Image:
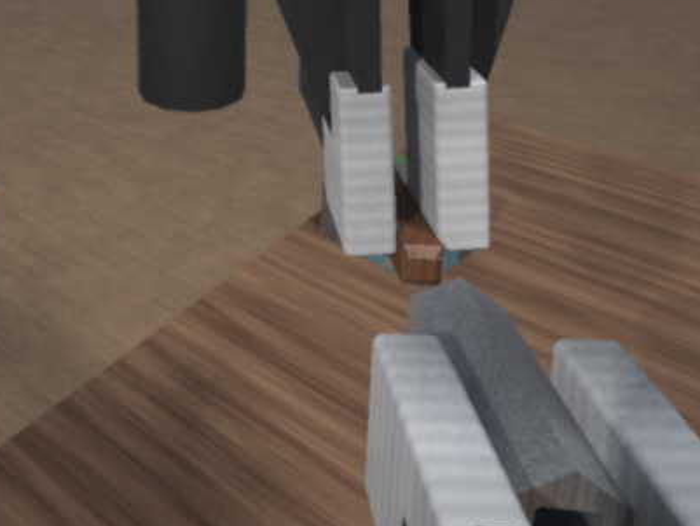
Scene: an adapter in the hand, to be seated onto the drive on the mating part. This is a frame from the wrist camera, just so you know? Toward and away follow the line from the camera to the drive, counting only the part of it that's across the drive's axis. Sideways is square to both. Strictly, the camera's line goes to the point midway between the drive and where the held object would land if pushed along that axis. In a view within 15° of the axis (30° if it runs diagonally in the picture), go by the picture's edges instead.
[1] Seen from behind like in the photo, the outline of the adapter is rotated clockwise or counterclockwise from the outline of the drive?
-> clockwise
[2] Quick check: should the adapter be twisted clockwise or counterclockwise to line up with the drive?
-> counterclockwise
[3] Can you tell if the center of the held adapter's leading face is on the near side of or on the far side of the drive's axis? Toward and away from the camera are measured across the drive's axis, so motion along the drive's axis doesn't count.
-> Far side
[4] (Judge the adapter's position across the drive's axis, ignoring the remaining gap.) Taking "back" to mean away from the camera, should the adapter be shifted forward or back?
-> forward
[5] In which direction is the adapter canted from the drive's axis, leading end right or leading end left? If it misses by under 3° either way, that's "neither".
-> neither
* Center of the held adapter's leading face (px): (452, 325)
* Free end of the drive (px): (424, 269)
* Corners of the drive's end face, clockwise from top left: (408, 253), (442, 254), (440, 286), (406, 285)
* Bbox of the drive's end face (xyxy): [406, 253, 442, 286]
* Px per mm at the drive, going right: 6.5
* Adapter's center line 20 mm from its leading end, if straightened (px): (508, 433)
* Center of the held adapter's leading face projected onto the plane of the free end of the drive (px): (430, 282)
